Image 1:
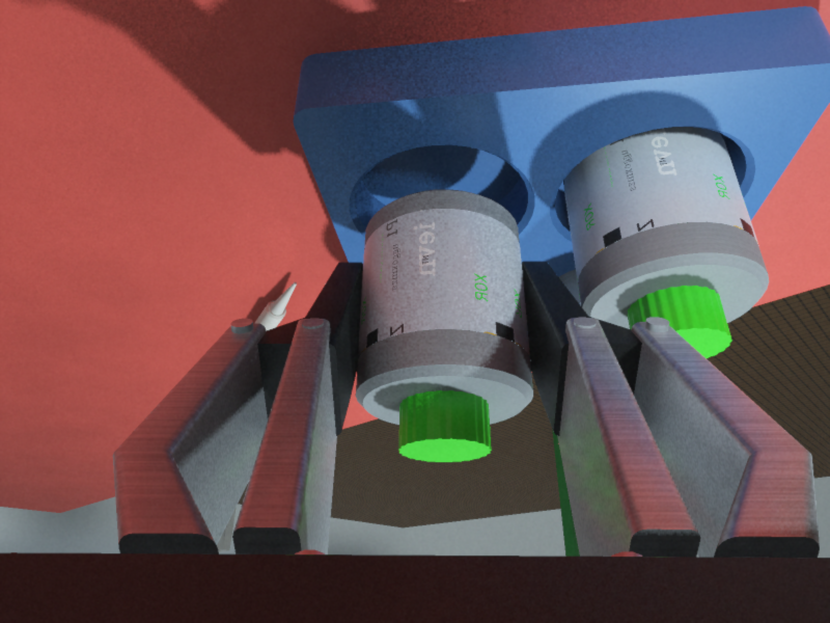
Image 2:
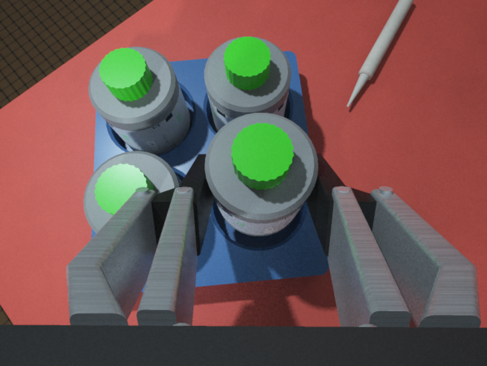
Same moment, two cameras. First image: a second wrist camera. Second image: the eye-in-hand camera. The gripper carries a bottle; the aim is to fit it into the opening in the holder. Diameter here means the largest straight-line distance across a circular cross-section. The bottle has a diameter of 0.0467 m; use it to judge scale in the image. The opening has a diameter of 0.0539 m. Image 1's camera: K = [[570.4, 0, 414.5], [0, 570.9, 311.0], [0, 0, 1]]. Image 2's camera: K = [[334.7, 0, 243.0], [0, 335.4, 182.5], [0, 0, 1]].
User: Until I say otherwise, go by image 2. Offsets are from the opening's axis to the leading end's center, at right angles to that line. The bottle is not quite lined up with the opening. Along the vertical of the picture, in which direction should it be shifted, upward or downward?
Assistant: Downward
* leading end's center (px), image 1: (441,234)
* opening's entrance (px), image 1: (441,211)
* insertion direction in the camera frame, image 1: [0.01, -0.88, 0.47]
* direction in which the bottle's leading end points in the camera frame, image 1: [0.01, -0.88, 0.47]
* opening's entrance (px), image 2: (258,200)
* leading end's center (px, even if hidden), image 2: (258,195)
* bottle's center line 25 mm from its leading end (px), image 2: (259,182)
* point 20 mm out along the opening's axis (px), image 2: (258,192)
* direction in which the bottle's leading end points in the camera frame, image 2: [0.02, 0.28, 0.96]
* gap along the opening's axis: 8 mm
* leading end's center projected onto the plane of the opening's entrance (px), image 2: (258,198)
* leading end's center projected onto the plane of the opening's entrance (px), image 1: (441,214)

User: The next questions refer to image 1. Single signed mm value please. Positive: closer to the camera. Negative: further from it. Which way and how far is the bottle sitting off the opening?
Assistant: -2

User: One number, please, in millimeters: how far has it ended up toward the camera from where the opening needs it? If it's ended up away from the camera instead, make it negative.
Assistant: -2 mm
